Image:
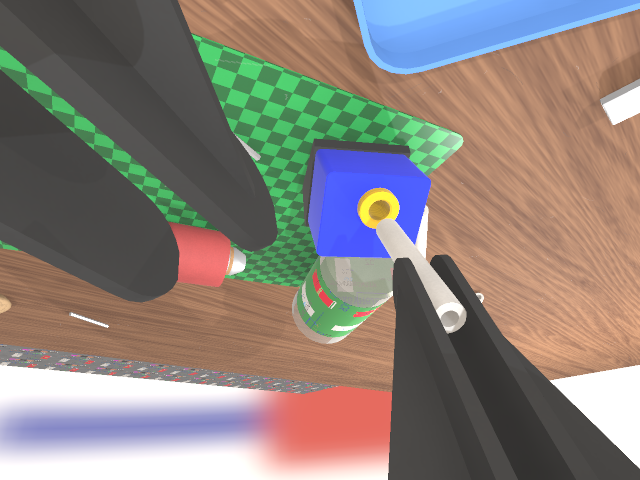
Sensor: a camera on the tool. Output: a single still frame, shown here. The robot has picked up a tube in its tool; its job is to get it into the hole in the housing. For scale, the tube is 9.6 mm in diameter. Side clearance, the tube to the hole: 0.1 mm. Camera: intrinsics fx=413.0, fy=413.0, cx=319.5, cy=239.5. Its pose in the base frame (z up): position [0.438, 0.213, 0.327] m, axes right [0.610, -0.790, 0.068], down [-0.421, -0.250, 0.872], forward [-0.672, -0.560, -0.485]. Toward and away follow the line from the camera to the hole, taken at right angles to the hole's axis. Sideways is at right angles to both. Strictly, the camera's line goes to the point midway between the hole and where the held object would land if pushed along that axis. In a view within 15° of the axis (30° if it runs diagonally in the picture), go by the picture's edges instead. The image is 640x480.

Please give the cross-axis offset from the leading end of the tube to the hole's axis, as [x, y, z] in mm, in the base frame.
[1.9, 1.3, -1.4]
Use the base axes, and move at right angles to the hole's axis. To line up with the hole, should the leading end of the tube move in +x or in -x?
+x
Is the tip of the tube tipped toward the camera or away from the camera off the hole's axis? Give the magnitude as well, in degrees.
away, 8.5 degrees
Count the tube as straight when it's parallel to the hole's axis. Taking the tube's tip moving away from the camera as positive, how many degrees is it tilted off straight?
8.5°
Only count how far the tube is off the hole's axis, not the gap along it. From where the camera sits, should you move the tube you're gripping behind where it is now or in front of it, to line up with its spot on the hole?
In front
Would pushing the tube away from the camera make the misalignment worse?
Yes
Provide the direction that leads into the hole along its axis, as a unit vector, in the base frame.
[-0.46, -0.24, -0.85]
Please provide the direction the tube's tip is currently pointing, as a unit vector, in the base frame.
[-0.52, -0.35, -0.78]
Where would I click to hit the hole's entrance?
(379, 211)
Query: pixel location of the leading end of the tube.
(387, 229)
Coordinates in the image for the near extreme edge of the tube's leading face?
(381, 220)
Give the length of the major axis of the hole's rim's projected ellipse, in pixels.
23 px
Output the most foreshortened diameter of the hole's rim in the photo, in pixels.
19 px
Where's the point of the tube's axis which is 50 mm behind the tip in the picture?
(426, 285)
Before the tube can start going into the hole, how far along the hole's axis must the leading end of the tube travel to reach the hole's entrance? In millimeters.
12.1 mm
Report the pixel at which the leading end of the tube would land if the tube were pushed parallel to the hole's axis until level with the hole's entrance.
(379, 216)
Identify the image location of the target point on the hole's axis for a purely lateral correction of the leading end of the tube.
(387, 223)
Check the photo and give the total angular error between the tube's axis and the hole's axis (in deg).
8.6 degrees
